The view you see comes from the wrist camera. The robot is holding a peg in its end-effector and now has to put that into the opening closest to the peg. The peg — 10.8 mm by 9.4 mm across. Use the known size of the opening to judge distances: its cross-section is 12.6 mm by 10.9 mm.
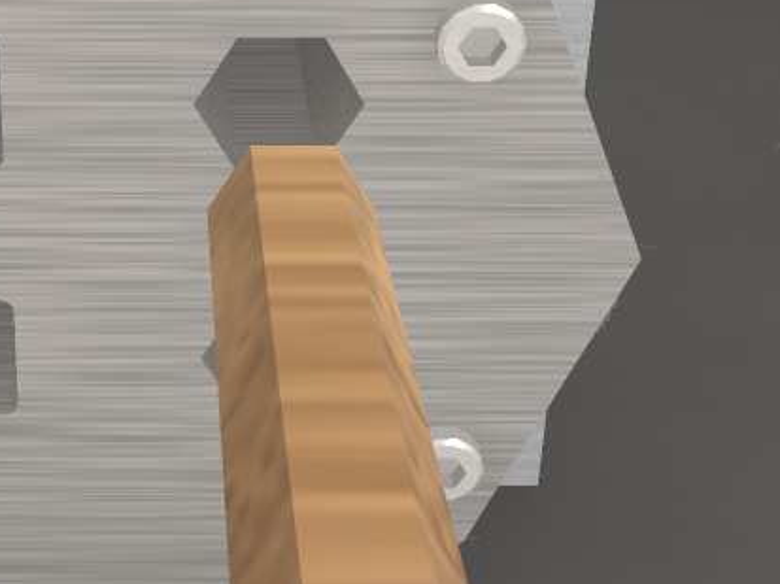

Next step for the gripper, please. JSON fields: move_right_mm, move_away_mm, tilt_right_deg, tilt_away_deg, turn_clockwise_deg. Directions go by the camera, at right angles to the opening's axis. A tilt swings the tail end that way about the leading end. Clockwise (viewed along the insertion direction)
{"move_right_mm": 0.3, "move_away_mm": 0.0, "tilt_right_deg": 0, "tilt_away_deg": 1, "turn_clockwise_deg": 0}
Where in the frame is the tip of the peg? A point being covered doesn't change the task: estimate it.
(290, 209)
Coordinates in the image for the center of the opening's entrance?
(279, 104)
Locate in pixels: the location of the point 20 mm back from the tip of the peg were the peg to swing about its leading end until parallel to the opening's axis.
(320, 413)
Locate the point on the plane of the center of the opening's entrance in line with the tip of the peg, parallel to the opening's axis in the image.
(275, 105)
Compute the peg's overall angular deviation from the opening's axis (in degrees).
1
